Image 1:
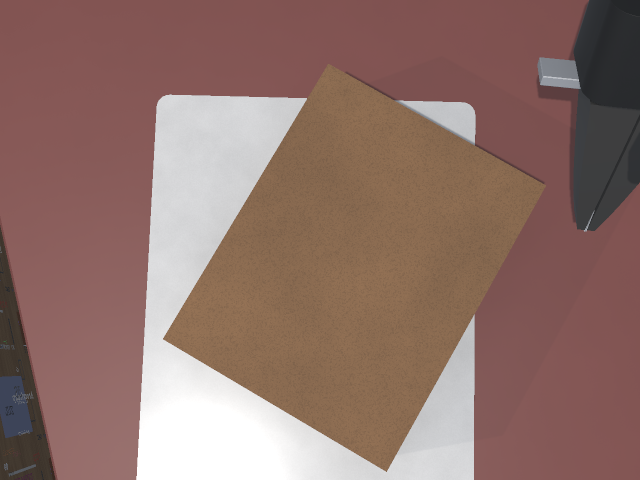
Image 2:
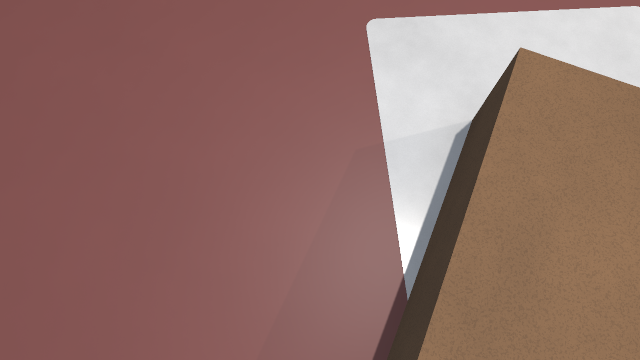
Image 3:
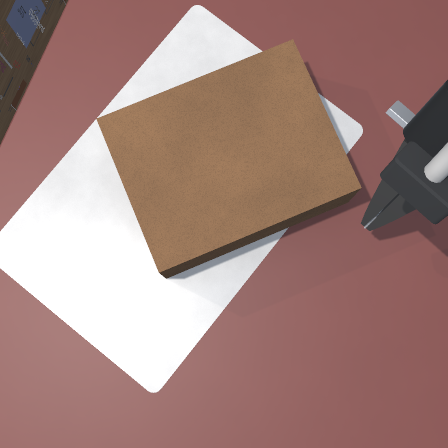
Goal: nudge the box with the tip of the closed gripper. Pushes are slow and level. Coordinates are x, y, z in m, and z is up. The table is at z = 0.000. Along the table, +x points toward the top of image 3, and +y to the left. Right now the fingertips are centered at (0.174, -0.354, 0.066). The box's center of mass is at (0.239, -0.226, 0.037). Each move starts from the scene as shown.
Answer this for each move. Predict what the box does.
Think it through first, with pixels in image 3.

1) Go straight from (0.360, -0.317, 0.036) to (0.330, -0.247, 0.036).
Center of mass: (227, 162)
Path: (318, 45) to (248, 73)
Looking along the push, its line passes 0.076 m right of the center of mass.
Pushing on the right turns it counterclockwise.
Answer: It slides, and turns counterclockwise by about 15° (seen from above).

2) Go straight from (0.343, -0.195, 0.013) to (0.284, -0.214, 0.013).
Center of mass: (227, 162)
Path: (198, 70) to (216, 125)
Looking along the push, its line passes 0.003 m left of the center of mass.
That leaves almost no lever to turn it.
Answer: It slides along with almost no turn.

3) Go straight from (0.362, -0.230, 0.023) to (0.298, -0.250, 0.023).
Center of mass: (227, 162)
Path: (231, 48) to (251, 108)
Looking along the push, its line passes 0.040 m left of the center of mass.
Pushing on the left turns it clockwise.
Answer: It slides, and turns clockwise by about 10° (seen from above).

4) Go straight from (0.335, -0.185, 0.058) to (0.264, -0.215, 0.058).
Center of mass: (227, 162)
Path: (185, 60) to (216, 131)
The line of the push goes through the center of mass.
That leaves almost no lever to turn it.
Answer: It slides along with almost no turn.

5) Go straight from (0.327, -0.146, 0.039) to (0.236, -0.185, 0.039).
Center of mass: (227, 162)
Path: (148, 75) to (185, 165)
Looking along the push, its line passes 0.039 m right of the center of mass.
Pushing on the right turns it counterclockwise.
Answer: It slides, and turns counterclockwise by about 15° (seen from above).

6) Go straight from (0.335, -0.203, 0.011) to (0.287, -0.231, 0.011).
Center of mass: (227, 162)
Path: (206, 77) to (233, 122)
Looking along the push, its line passes 0.029 m left of the center of mass.
Pushing on the left turns it clockwise.
Answer: It slides, and turns clockwise by about 10° (seen from above).

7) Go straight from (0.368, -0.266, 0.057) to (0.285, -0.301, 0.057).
Center of mass: (227, 162)
Path: (269, 28) to (306, 110)
Looking along the push, its line passes 0.087 m left of the center of mass.
Pushing on the left turns it clockwise.
Answer: It slides, and turns clockwise by about 25° (seen from above).

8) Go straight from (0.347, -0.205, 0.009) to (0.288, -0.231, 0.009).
Center of mass: (227, 162)
Path: (207, 67) to (233, 122)
Looking along the push, its line passes 0.025 m left of the center of mass.
Pushing on the left turns it clockwise.
Answer: It slides, and turns clockwise by about 10° (seen from above).
